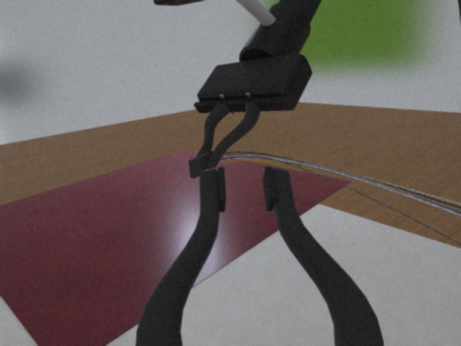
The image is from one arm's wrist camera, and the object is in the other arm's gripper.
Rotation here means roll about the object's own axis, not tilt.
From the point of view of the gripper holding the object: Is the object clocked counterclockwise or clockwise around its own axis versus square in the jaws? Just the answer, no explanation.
Counterclockwise

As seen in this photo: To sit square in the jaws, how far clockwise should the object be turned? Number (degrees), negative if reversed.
-8
